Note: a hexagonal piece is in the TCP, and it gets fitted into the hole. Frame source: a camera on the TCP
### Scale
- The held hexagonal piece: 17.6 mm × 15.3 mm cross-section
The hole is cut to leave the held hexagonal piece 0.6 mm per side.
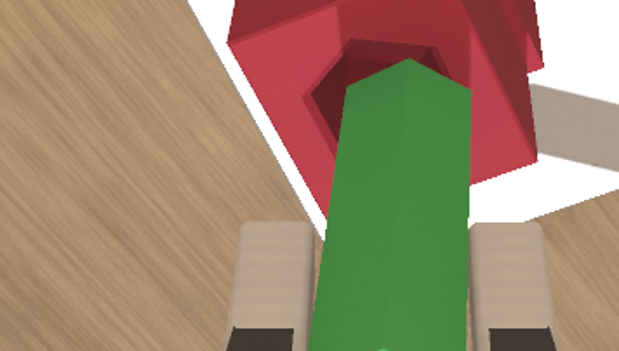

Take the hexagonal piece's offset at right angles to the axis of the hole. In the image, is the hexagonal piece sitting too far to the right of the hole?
Yes

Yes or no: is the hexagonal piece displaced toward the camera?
Yes

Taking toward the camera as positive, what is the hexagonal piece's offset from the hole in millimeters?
1 mm

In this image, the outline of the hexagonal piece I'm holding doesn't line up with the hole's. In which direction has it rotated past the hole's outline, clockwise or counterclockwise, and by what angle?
Clockwise, 24°.

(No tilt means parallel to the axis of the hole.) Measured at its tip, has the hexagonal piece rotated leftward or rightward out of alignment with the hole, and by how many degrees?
Rightward, 3°
